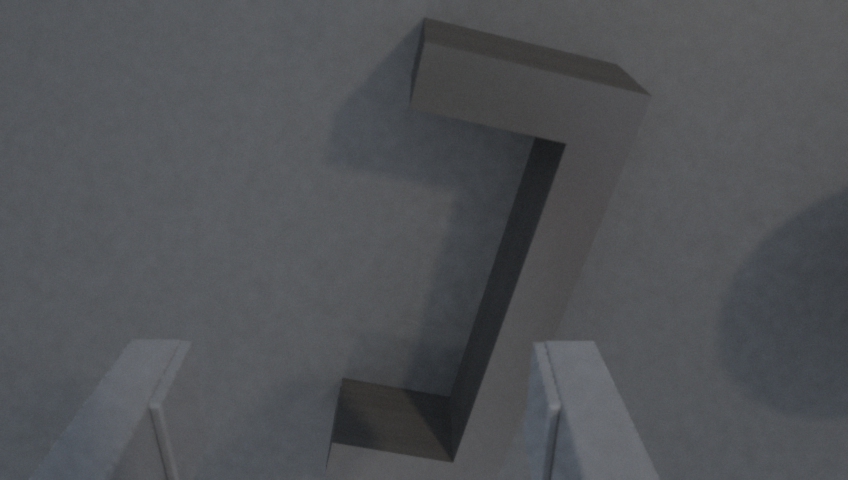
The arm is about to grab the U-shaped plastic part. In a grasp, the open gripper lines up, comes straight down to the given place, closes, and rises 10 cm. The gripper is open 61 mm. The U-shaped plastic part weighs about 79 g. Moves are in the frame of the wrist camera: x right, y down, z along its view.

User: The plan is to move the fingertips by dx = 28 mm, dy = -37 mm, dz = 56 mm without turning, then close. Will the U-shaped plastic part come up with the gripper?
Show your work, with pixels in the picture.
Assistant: Open fingertips: [373, 208] and [596, 209]
Their height above the table: 8 mm
Way in: clear.
The fingers overlap it by 21 mm from their tips.
Width at the pads: 15 mm
Once gripped, the pads press on it head-on.
Weight: about 79 g
Center of mass: [490, 293], 28 mm horizontally from the middle of where it's gripped
The pads can hold that.
Answer: Yes

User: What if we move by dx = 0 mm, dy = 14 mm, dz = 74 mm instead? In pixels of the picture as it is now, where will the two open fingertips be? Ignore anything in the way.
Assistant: [285, 379] and [488, 380]

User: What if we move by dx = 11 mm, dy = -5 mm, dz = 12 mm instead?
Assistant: [276, 350] and [570, 351]

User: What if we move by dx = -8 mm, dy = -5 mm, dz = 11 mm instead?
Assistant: [182, 351] and [481, 352]

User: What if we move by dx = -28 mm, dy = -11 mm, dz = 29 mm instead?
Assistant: [125, 312] and [388, 313]

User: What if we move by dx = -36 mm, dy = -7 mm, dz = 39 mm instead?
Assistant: [109, 324] and [357, 325]

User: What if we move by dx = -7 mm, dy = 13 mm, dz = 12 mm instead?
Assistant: [187, 439] and [482, 440]
